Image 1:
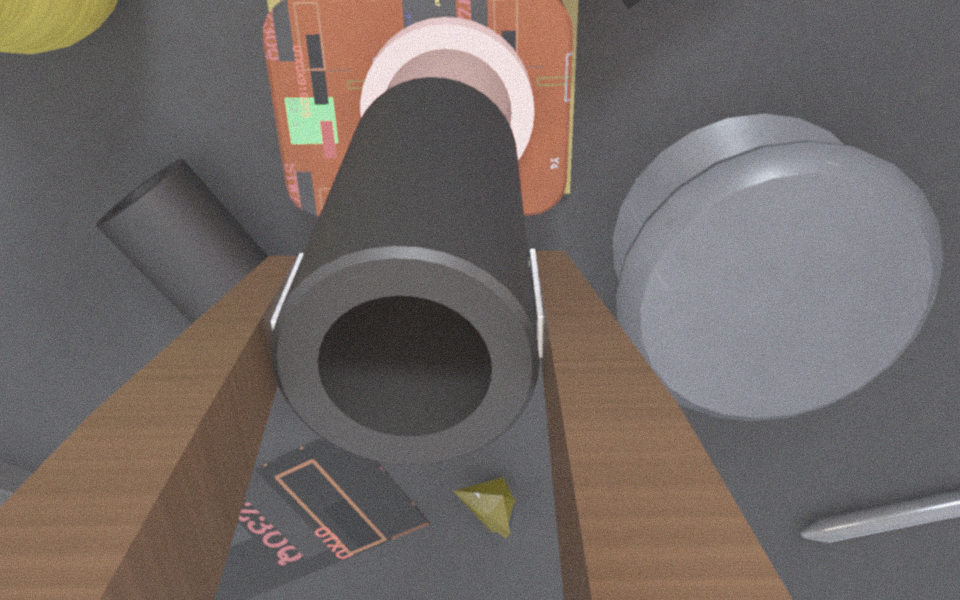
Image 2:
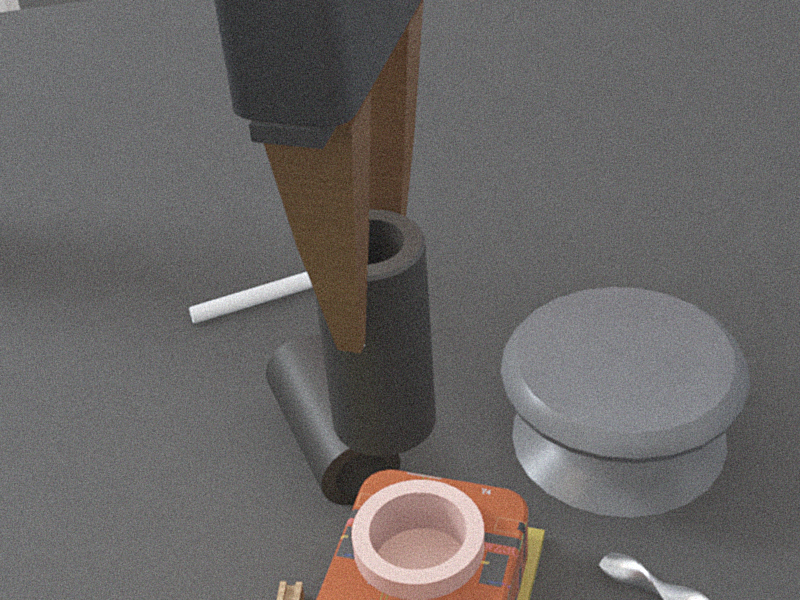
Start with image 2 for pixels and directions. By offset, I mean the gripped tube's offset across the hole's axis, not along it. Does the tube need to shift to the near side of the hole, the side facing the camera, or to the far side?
near

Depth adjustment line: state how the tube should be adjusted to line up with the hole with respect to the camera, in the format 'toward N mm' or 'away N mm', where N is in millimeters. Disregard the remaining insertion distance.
toward 2.9 mm

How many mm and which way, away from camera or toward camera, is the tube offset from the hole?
2.9 mm away from the camera.

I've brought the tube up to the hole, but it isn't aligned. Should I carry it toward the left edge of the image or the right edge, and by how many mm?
The right edge, 8.6 mm

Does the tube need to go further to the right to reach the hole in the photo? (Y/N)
Y
